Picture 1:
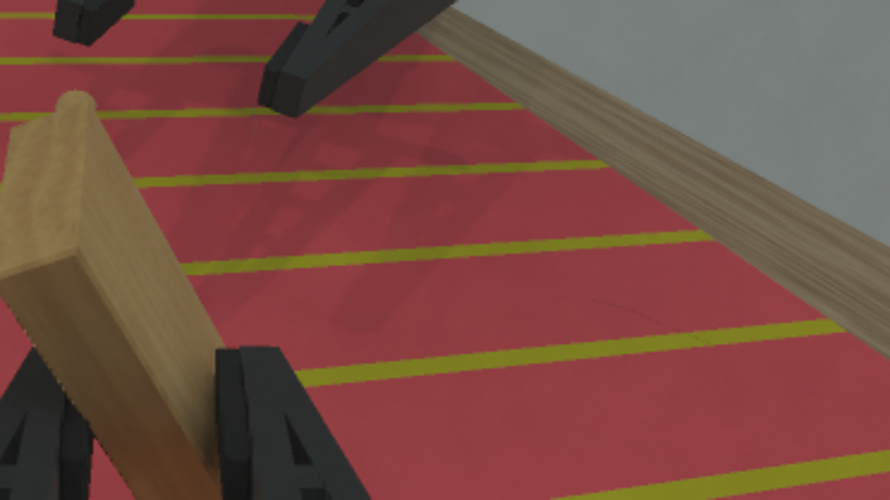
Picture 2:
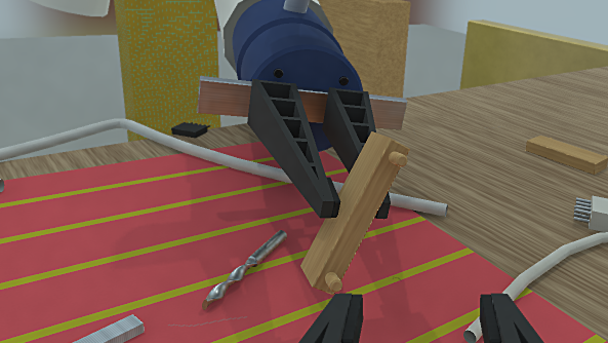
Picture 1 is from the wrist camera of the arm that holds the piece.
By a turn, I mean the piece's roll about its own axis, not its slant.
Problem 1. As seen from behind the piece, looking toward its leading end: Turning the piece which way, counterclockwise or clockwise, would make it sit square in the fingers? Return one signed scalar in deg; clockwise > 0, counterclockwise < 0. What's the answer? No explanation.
23
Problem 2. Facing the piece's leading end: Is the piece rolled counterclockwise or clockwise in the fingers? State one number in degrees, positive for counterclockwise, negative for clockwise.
-23
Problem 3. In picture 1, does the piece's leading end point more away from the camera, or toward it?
Away
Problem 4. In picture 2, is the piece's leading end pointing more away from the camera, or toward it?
Toward
